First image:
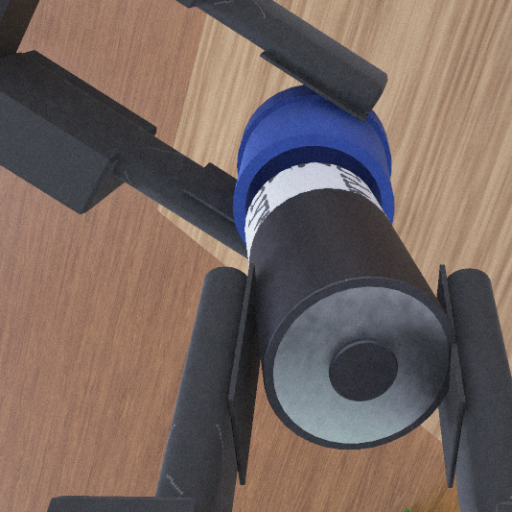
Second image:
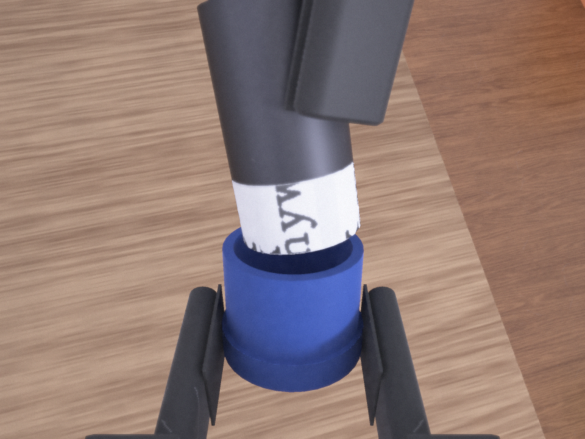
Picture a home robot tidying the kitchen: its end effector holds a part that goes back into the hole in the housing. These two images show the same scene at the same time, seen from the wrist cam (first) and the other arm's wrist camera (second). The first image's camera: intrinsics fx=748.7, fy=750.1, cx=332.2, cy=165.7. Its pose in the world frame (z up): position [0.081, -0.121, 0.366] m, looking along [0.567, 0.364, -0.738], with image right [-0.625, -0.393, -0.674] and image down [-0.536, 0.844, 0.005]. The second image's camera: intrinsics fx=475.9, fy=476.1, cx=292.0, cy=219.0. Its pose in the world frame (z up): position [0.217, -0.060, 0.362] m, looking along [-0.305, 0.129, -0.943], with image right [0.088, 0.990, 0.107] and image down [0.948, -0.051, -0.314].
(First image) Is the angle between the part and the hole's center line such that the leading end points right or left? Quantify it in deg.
Left, 8°
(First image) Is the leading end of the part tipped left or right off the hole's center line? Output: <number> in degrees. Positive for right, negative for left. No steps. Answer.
-8
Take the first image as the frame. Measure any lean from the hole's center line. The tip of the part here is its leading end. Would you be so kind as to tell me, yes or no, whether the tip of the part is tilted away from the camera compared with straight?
Yes
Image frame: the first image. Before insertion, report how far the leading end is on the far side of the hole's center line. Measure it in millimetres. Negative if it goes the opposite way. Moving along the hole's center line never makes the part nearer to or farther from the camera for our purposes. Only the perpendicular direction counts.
+2.8
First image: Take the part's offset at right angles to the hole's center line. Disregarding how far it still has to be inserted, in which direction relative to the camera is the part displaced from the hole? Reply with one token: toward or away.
away
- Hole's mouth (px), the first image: (313, 209)
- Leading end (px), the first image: (313, 227)
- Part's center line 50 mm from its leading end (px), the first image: (350, 333)
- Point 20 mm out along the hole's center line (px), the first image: (313, 250)
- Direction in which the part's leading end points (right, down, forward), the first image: [-0.16, -0.31, 0.94]
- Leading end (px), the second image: (301, 230)
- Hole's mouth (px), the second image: (293, 244)
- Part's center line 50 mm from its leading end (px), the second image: (272, 43)
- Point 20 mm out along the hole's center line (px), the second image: (293, 177)
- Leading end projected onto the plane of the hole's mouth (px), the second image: (301, 242)
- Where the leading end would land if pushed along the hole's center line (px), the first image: (313, 219)
